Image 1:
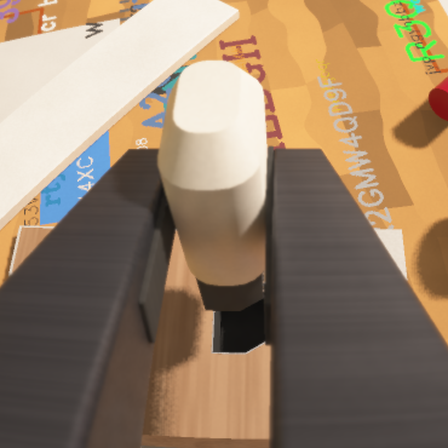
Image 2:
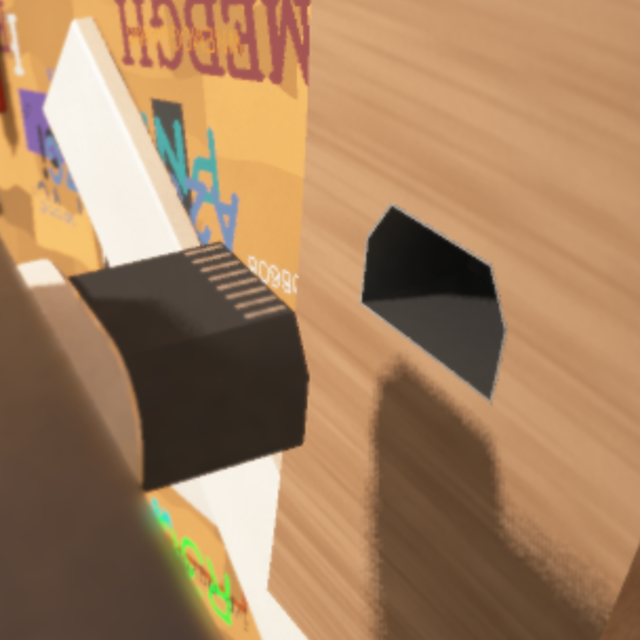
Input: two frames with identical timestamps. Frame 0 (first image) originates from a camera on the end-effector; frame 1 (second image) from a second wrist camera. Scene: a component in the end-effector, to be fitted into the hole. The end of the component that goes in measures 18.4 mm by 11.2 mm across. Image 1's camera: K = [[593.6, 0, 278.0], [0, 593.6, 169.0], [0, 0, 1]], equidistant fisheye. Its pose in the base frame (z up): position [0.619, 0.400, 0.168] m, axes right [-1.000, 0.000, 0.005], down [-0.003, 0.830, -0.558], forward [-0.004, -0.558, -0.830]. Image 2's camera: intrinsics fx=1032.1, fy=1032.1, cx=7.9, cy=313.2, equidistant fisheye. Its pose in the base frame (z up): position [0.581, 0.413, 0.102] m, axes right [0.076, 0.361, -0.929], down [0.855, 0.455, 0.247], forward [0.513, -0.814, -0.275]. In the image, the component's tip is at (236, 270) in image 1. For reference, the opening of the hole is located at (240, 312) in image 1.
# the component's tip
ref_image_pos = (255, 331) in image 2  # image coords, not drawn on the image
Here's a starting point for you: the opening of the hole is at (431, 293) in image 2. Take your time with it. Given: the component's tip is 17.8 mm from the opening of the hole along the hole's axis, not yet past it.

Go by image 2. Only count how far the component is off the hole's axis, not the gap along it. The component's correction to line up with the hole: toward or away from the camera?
Toward

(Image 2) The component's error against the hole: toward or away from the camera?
Away

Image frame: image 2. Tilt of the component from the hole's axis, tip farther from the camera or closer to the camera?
closer

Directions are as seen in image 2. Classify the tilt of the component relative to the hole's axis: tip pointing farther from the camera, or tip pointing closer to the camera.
closer

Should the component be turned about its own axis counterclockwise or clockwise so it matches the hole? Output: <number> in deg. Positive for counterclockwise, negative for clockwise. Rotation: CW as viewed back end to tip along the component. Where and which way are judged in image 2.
0.0

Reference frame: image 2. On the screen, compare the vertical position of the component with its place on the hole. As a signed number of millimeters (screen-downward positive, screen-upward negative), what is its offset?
-1.5 mm

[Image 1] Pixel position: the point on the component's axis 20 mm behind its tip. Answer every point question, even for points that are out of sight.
(226, 213)

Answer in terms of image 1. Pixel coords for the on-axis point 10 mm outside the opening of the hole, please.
(238, 296)

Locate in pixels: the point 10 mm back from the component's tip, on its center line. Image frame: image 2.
(147, 359)

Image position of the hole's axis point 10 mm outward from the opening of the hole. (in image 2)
(346, 320)

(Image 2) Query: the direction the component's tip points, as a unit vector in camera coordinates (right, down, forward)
[0.95, -0.23, 0.19]

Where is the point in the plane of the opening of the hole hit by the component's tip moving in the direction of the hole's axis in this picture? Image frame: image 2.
(413, 281)

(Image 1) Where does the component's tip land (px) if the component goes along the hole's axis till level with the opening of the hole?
(240, 302)

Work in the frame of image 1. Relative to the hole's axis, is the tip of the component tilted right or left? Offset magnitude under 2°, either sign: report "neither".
neither
